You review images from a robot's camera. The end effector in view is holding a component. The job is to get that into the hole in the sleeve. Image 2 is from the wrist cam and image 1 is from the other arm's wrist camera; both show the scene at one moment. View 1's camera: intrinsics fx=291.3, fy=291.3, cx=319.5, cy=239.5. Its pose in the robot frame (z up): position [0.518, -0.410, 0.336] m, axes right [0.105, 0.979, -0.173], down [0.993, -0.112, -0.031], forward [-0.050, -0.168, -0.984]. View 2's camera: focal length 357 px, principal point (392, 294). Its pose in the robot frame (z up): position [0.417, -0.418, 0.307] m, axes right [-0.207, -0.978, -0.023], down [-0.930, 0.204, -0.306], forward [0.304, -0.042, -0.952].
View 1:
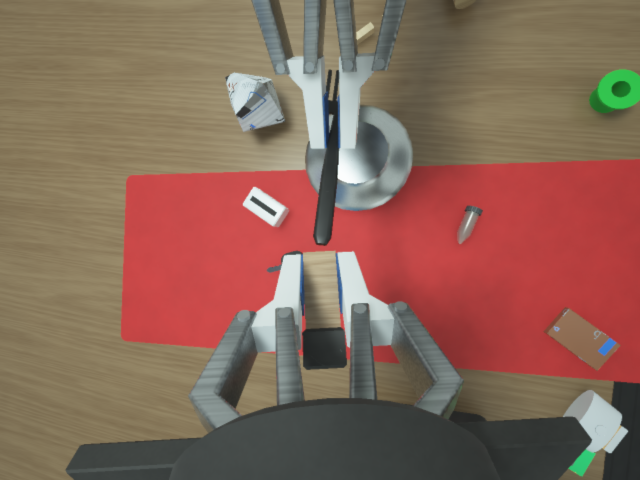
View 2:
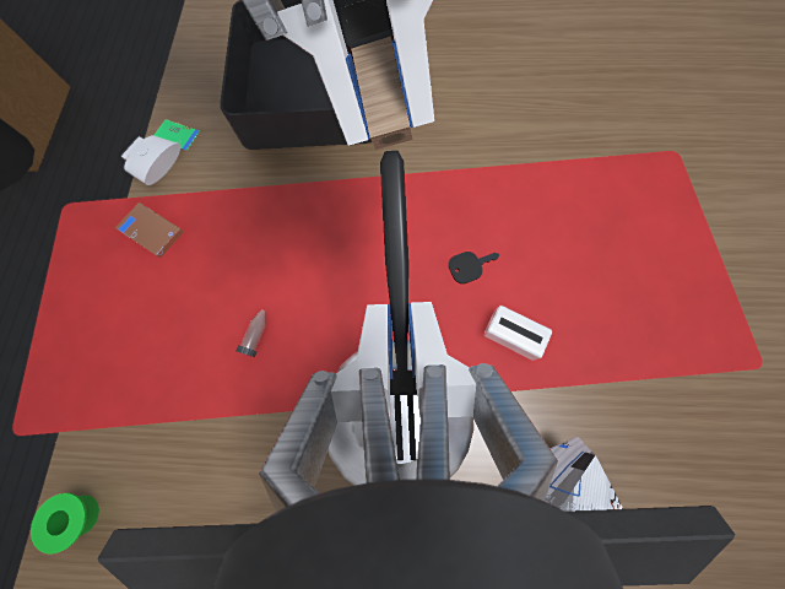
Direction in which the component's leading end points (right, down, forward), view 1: [-0.11, 0.92, -0.37]
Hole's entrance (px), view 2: (392, 138)
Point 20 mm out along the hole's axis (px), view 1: (317, 218)
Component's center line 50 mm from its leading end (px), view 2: (397, 277)
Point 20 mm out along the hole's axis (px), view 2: (402, 187)
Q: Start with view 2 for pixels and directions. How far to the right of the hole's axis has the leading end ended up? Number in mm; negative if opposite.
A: -1.4
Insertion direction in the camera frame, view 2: [-0.21, -0.98, 0.03]
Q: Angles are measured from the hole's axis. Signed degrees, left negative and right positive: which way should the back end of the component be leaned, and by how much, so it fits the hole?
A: +9°
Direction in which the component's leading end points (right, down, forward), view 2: [-0.05, -1.00, -0.06]
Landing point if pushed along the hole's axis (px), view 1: (321, 254)
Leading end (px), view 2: (391, 152)
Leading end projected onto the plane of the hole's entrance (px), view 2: (388, 139)
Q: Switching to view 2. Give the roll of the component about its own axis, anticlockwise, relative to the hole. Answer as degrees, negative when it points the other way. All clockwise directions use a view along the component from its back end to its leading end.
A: -2
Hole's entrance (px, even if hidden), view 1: (319, 254)
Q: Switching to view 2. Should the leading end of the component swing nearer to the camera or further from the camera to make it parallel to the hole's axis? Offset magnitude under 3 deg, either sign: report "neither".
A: Further
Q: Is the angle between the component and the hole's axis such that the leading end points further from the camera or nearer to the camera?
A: Nearer
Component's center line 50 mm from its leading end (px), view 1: (330, 164)
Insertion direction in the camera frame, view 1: [0.05, 0.94, -0.32]
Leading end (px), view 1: (321, 244)
